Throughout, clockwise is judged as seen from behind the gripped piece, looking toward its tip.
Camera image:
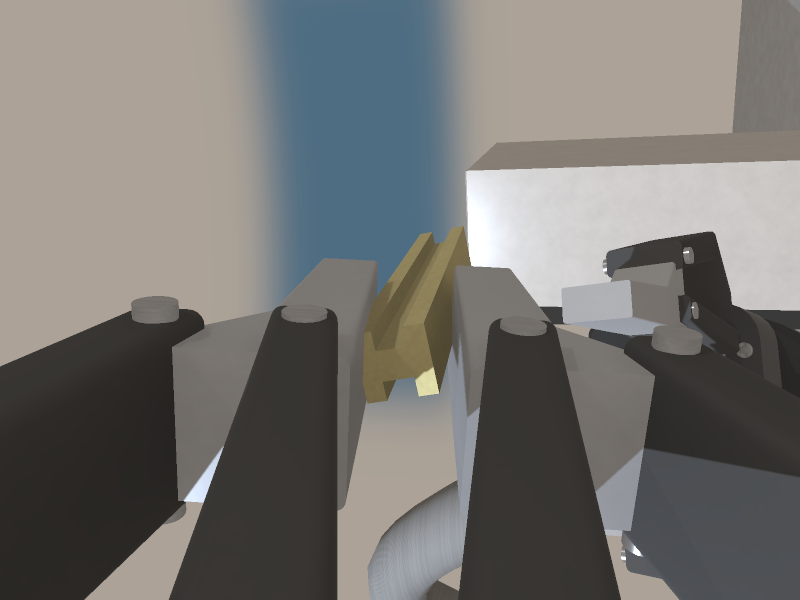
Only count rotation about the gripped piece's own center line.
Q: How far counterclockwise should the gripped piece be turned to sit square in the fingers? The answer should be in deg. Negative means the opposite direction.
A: -15
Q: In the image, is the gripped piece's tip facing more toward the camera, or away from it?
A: away
